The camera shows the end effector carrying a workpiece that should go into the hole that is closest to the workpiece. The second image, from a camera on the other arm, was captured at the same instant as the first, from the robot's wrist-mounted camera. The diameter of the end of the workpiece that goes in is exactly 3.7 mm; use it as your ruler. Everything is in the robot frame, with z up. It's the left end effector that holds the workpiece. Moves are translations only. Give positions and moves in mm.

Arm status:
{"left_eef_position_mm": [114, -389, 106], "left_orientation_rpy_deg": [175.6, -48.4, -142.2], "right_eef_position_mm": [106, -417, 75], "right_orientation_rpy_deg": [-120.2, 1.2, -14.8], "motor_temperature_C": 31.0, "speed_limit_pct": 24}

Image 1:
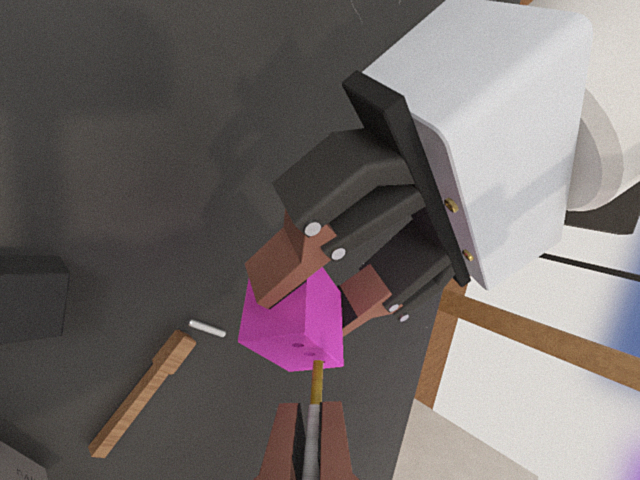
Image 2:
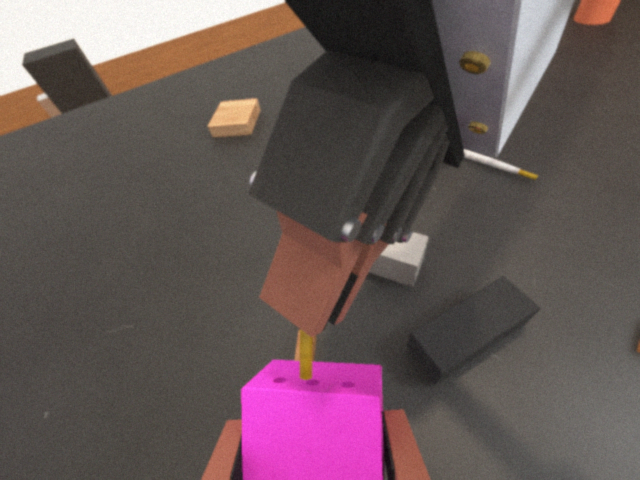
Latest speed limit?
24%
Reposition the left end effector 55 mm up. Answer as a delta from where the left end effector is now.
[0, 0, 55]
